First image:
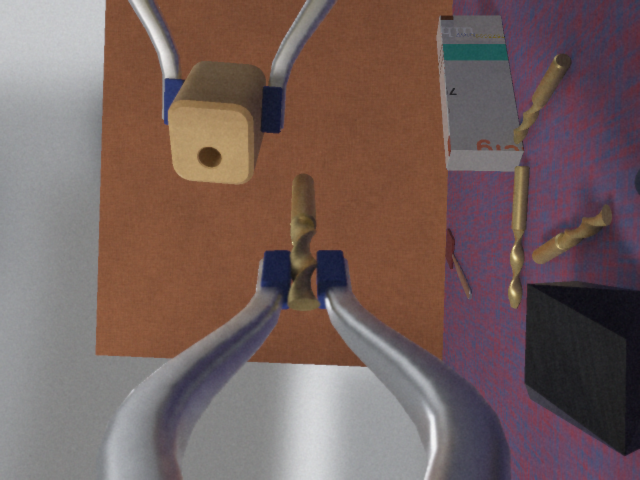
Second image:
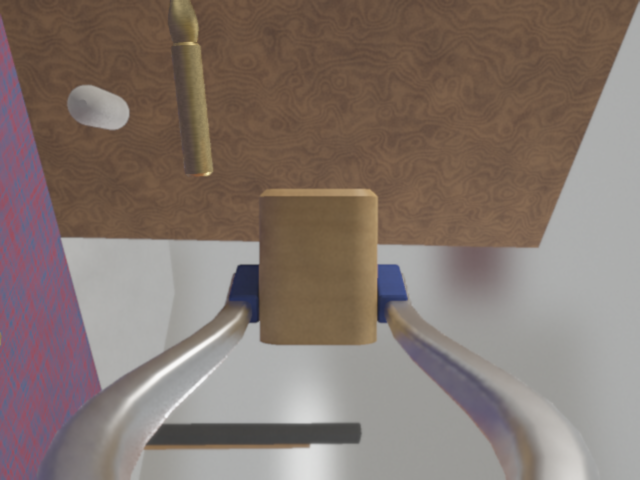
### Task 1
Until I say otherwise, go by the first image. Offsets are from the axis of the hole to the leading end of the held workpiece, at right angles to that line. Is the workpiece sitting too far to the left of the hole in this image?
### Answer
No
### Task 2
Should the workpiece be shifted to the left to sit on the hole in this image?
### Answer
Yes
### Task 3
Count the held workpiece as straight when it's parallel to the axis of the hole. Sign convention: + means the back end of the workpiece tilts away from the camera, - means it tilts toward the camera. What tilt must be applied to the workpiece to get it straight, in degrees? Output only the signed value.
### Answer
+11
